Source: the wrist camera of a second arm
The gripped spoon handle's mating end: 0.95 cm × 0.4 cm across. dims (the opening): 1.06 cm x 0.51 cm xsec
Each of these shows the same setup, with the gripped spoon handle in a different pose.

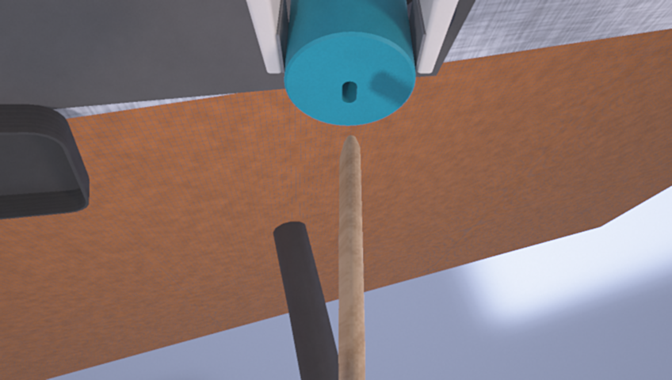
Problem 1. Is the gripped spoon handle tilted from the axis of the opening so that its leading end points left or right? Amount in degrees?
0°

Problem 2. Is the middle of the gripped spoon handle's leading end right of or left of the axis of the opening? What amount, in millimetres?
Left, 0.3 mm

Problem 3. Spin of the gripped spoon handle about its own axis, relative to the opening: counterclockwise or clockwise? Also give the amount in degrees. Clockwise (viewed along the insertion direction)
Clockwise, 15°

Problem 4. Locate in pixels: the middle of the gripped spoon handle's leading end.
(349, 141)

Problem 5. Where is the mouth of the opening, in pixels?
(349, 92)

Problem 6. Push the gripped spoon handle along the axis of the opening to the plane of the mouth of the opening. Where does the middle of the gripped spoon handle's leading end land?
(347, 64)

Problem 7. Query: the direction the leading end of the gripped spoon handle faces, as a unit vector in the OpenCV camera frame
[0.01, -0.88, 0.47]

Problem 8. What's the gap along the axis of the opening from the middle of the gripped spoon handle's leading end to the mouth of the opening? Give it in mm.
28.5 mm

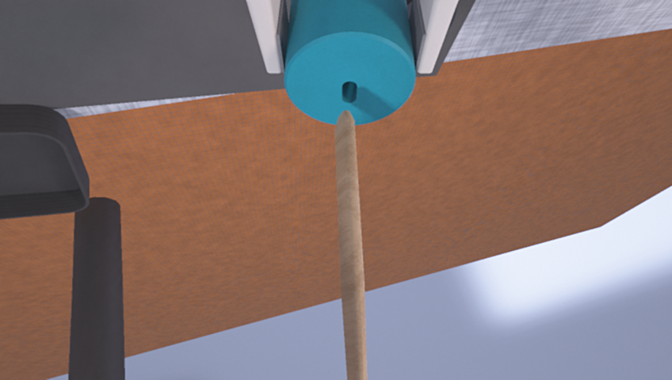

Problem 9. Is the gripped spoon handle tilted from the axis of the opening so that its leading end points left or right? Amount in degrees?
Left, 2°

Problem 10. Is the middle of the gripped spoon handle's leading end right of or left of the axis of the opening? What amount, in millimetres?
Left, 1.9 mm

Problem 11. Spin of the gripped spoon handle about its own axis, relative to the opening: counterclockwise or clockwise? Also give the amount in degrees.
Clockwise, 22°

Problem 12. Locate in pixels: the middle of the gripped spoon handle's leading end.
(343, 115)

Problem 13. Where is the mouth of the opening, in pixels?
(349, 92)

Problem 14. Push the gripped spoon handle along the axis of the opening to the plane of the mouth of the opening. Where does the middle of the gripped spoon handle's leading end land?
(343, 87)

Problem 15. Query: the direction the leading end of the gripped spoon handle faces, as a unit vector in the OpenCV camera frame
[-0.03, -0.93, 0.38]

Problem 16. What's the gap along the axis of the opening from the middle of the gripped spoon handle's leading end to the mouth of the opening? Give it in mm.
11.4 mm

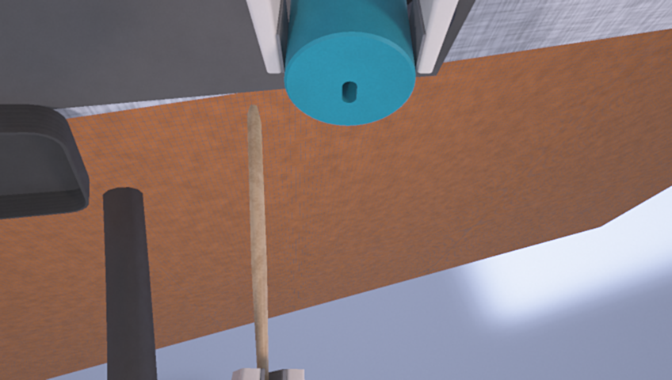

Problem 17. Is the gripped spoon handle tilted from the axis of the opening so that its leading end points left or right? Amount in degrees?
Left, 6°

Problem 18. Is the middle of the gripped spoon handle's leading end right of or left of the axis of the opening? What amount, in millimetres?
Left, 31.7 mm

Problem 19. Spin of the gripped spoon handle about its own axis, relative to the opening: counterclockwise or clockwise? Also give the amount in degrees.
Clockwise, 4°

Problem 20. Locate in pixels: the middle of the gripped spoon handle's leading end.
(253, 108)

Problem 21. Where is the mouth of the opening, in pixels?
(349, 92)

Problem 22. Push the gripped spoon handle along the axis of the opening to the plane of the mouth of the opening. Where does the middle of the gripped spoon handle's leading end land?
(255, 99)

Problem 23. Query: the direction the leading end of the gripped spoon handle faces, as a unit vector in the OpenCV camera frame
[-0.09, -0.96, 0.26]

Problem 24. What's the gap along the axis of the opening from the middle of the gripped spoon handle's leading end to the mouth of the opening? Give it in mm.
4.2 mm

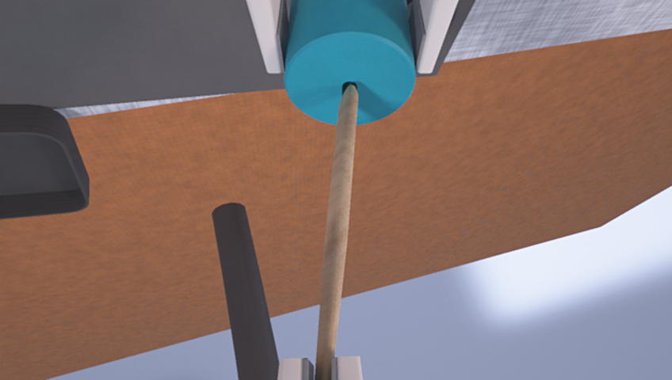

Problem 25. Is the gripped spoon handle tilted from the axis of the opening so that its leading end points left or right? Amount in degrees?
Right, 5°

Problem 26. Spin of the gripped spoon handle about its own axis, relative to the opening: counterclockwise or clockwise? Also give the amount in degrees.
Clockwise, 23°

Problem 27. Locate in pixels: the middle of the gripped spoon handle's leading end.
(349, 90)

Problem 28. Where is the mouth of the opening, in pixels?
(349, 92)

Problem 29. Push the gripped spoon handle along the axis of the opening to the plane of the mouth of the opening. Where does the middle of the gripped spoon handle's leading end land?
(349, 87)

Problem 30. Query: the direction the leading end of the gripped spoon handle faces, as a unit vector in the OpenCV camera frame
[0.09, -0.89, 0.46]

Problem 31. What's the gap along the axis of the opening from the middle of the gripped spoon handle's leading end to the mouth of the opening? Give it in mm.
1.3 mm

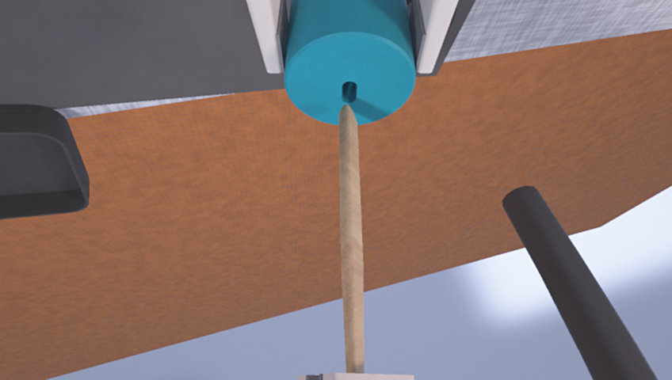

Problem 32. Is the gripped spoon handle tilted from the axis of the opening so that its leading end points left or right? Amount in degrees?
0°

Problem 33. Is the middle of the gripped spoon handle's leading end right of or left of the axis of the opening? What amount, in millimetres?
Left, 0.6 mm

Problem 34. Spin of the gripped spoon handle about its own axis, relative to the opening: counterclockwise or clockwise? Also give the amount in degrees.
Counterclockwise, 25°

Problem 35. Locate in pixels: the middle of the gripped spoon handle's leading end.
(347, 109)

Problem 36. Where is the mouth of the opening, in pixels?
(349, 92)

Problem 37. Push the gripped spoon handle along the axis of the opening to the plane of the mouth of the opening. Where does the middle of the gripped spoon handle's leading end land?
(347, 101)

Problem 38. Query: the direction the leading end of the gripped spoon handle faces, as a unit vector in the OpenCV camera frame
[-0.01, -0.88, 0.47]

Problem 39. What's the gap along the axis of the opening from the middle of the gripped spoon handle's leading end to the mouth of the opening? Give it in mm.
3.8 mm

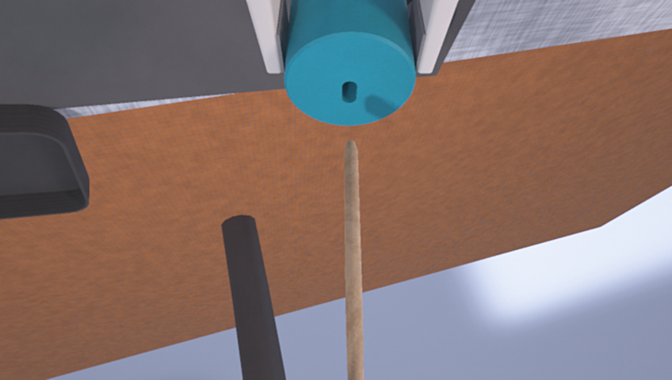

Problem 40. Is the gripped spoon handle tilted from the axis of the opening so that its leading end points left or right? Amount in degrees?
0°

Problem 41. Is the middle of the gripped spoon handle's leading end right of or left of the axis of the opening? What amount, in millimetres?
0.0 mm

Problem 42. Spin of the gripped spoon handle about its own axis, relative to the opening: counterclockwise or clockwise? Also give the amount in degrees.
0°

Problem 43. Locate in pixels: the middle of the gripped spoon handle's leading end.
(350, 145)

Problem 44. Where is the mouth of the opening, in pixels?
(349, 92)

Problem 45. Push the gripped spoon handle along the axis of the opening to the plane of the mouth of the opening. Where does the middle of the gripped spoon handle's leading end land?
(349, 92)

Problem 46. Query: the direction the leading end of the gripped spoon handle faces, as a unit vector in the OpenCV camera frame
[0.00, -0.89, 0.46]

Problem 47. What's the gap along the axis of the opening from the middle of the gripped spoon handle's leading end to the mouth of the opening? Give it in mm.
21.4 mm

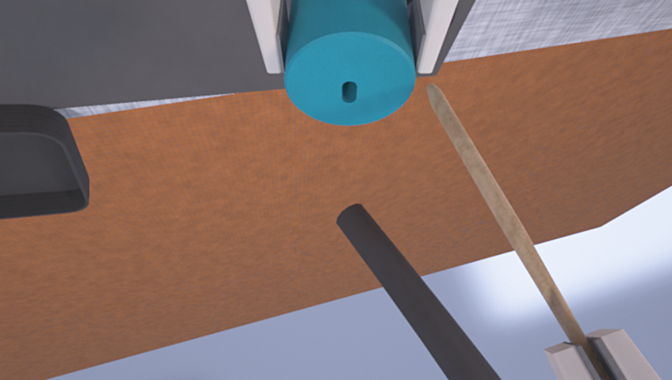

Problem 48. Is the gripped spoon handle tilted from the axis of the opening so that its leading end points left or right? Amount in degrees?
Left, 18°

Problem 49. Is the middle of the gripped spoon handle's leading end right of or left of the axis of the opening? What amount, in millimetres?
Right, 26.7 mm

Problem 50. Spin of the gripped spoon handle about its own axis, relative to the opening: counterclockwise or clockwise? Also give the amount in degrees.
Counterclockwise, 19°

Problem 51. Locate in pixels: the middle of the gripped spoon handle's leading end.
(430, 89)

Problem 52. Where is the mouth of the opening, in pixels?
(349, 92)

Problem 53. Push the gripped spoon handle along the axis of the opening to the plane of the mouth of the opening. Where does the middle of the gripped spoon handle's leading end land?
(430, 87)

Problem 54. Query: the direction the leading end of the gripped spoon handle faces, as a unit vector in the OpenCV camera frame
[-0.31, -0.84, 0.44]

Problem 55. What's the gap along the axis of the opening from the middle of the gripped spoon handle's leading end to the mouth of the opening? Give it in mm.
0.7 mm

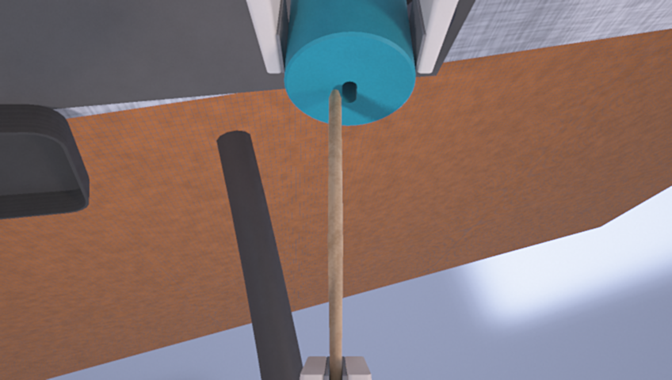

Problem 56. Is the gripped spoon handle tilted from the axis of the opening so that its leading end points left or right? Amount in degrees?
0°

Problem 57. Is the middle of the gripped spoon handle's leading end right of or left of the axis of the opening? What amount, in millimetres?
Left, 4.8 mm

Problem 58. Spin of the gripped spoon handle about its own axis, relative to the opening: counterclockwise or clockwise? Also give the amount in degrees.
0°

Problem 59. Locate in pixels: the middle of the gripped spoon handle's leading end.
(335, 95)

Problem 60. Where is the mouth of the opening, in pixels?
(349, 92)

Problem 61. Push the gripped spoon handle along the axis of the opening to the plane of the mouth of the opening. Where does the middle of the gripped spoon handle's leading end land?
(335, 91)

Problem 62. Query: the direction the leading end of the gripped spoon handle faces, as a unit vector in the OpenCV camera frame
[0.00, -0.89, 0.47]

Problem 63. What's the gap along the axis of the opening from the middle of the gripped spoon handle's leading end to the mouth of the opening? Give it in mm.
1.5 mm
